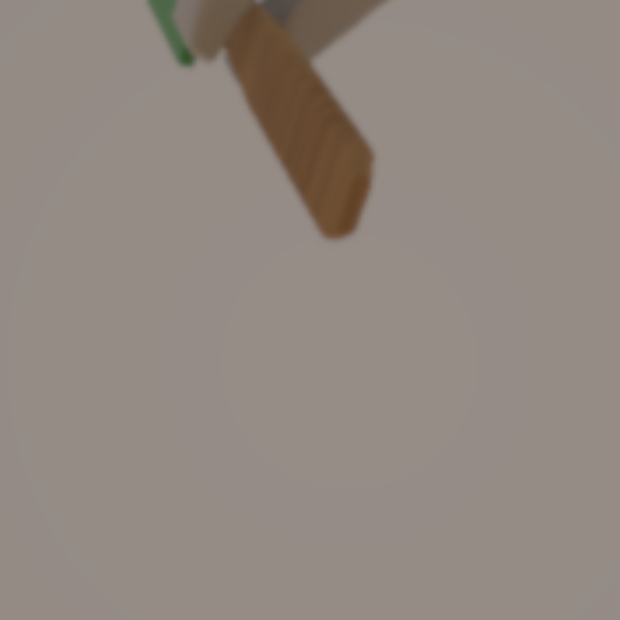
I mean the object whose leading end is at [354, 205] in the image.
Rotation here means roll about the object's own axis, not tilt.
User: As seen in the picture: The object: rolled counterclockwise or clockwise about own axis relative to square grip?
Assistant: counterclockwise
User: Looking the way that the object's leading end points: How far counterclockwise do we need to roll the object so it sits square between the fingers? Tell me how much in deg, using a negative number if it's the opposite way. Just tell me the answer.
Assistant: 18
